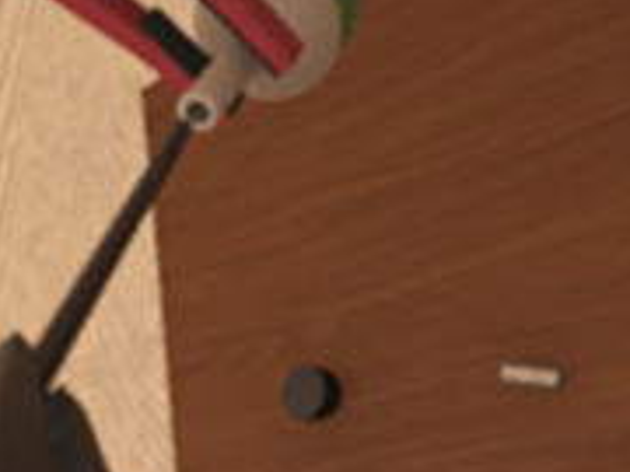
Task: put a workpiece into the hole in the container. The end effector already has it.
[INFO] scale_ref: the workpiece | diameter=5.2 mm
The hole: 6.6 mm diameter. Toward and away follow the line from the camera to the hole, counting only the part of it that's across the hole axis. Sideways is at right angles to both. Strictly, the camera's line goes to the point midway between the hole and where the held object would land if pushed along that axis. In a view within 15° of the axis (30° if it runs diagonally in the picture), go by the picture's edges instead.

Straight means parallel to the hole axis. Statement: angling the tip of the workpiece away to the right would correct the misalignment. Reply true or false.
true
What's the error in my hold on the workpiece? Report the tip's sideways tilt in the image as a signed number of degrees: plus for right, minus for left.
-3°
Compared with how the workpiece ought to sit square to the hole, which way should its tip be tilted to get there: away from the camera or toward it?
Toward it
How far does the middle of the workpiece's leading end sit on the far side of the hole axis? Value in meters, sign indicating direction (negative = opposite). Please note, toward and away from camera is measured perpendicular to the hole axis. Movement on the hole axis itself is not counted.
0.0011
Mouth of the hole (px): (197, 112)
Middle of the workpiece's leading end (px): (182, 128)
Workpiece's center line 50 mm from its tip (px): (137, 203)
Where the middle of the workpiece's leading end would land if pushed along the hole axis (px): (193, 114)
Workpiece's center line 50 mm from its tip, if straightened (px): (100, 229)
